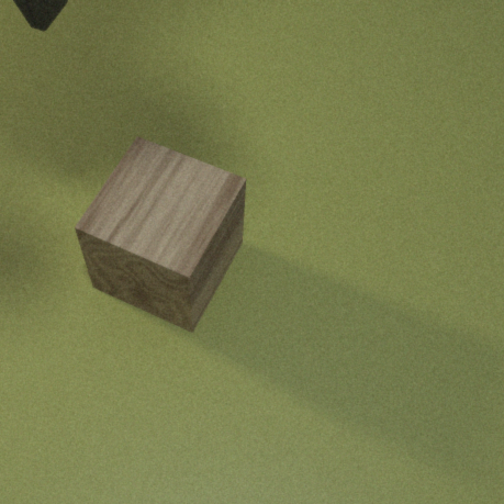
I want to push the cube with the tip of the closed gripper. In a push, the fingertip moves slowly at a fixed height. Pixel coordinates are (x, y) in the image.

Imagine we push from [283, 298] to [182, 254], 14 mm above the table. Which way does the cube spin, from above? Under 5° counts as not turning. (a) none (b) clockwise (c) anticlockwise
a
